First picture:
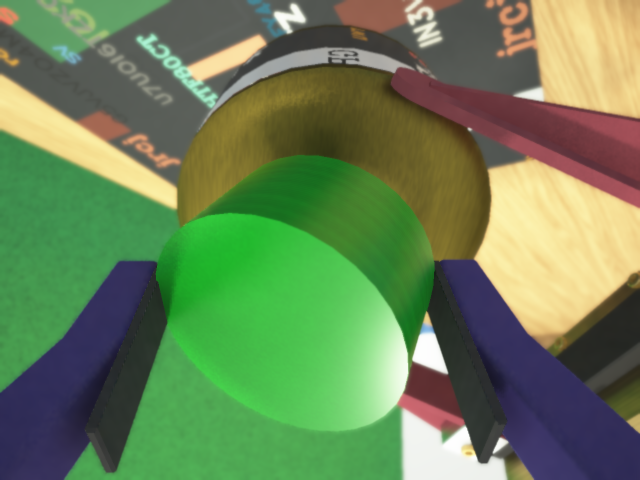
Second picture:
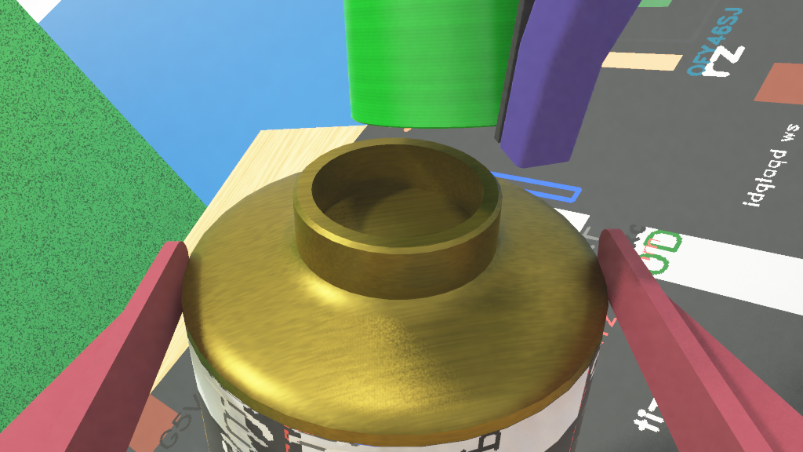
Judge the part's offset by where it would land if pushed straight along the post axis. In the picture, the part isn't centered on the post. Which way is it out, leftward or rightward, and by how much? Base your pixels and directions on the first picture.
Leftward, 2 mm

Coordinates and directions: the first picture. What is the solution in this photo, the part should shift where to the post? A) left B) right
B

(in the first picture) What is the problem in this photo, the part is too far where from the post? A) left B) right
A

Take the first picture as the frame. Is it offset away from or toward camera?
Toward

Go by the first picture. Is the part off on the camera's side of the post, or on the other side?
the camera's side

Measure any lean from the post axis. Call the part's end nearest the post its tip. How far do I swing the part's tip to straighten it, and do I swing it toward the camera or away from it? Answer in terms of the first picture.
4°, toward the camera

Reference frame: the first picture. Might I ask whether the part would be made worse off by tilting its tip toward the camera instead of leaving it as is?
No

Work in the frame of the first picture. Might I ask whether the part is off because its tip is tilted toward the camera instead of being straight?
No

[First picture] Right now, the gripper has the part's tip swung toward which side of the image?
Right

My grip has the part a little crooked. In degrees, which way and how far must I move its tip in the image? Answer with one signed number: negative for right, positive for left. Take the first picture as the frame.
20°

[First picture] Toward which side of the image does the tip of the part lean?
Right
